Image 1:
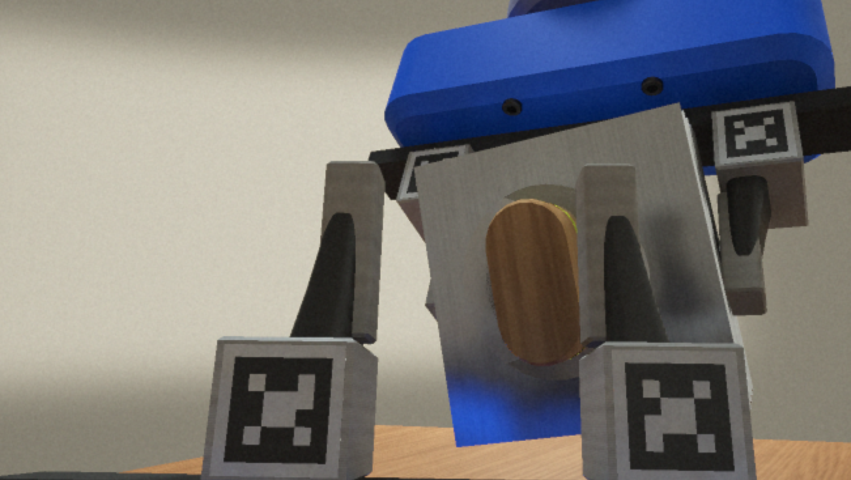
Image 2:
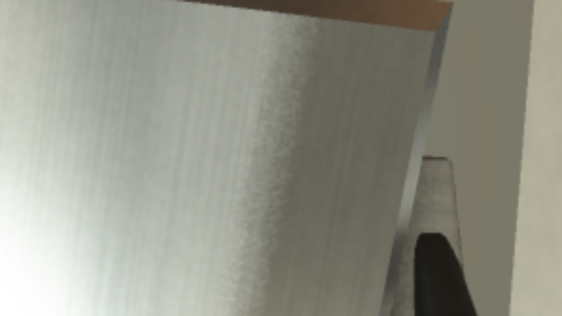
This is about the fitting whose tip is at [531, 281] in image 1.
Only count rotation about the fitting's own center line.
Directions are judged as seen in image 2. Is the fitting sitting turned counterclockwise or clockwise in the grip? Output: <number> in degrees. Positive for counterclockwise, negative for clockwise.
-6.4
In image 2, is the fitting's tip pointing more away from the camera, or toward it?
Away
